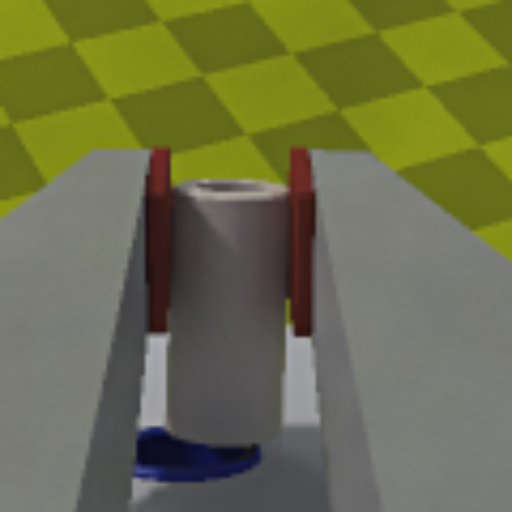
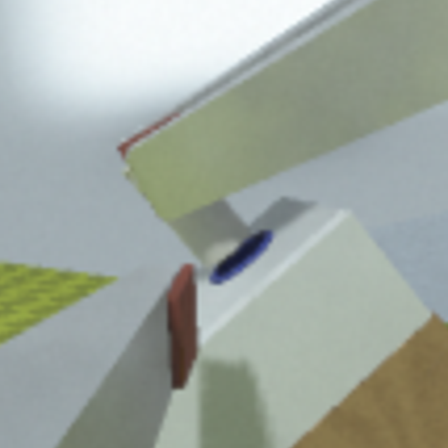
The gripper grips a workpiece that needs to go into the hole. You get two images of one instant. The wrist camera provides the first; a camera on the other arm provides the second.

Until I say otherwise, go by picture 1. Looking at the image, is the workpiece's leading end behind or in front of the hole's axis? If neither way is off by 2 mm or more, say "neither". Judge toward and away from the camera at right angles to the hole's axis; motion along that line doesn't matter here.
neither
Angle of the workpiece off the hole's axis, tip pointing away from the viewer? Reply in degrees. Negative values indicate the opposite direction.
0
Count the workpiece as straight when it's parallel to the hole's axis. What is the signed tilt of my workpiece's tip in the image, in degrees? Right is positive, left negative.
-2°
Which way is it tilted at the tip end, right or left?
left
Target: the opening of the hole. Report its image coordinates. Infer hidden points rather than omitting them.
(182, 446)
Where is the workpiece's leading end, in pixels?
(223, 427)
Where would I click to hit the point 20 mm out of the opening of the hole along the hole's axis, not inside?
(182, 271)
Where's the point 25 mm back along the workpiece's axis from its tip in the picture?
(231, 208)
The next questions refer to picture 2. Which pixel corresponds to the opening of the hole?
(240, 254)
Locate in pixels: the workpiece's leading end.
(227, 248)
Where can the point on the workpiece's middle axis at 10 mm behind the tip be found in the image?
(198, 213)
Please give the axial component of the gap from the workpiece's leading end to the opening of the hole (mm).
1.9 mm
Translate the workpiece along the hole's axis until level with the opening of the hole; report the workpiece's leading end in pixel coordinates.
(232, 254)
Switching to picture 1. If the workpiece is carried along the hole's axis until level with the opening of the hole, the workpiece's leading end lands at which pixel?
(223, 443)
